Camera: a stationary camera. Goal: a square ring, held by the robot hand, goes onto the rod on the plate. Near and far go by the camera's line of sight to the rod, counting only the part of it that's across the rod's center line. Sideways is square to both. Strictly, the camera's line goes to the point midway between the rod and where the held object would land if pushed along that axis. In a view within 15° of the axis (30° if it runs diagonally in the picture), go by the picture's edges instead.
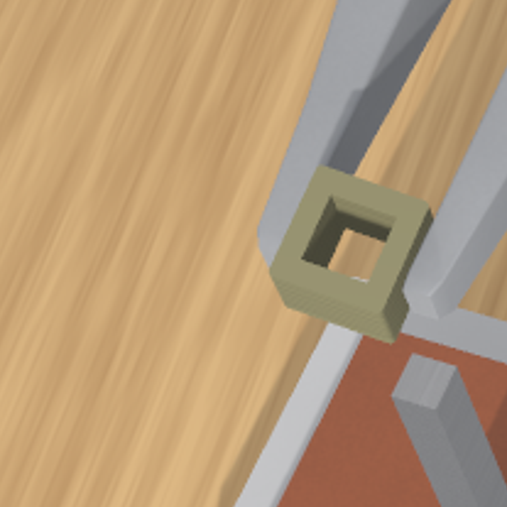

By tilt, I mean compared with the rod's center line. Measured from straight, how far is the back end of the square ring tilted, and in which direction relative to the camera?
12°, toward the camera
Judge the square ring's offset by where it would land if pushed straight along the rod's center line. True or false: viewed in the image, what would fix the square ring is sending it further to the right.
True
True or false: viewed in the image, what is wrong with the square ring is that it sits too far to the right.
False
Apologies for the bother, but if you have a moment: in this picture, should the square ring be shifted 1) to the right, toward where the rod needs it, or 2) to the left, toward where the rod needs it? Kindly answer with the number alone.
1
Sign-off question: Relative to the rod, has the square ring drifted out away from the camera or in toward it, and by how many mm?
In toward the camera, 0.7 mm
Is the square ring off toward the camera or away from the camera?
toward the camera
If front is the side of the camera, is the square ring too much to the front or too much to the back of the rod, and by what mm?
Too much to the front, 0.7 mm.
